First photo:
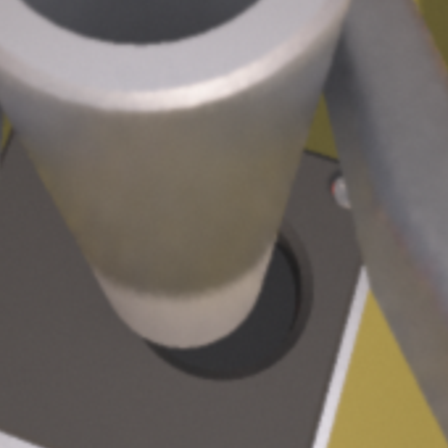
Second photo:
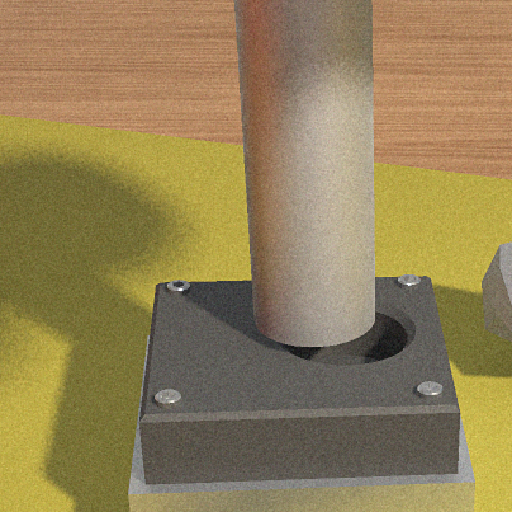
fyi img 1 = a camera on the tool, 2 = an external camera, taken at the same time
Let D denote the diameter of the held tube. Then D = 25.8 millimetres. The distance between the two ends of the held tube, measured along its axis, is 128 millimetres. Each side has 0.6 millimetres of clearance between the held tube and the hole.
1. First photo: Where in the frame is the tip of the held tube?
(181, 263)
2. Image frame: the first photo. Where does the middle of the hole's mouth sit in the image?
(218, 281)
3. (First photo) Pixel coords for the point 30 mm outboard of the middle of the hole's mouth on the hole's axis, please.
(223, 248)
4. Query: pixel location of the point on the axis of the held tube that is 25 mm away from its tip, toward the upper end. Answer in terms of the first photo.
(178, 234)
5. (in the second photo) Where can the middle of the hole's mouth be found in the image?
(345, 329)
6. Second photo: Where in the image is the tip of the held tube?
(314, 317)
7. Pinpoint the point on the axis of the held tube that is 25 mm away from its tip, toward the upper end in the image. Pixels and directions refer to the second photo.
(310, 207)
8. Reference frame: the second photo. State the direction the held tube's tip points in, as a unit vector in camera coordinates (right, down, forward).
[0.00, 0.82, 0.57]
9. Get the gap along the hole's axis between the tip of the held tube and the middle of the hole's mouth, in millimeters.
3.1 mm
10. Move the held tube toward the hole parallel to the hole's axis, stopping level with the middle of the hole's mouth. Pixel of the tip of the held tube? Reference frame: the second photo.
(315, 330)
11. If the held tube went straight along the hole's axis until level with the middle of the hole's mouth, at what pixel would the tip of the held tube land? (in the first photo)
(181, 266)
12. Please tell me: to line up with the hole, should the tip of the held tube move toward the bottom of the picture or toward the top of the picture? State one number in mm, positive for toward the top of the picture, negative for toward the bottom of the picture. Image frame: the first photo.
-2.5
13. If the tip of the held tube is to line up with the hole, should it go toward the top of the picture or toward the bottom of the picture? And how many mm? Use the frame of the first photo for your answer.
Down, 2.5 mm
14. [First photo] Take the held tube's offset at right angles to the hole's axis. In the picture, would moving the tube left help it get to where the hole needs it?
No
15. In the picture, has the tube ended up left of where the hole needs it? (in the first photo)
Yes
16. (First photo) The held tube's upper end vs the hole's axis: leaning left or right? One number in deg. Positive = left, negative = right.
0.7
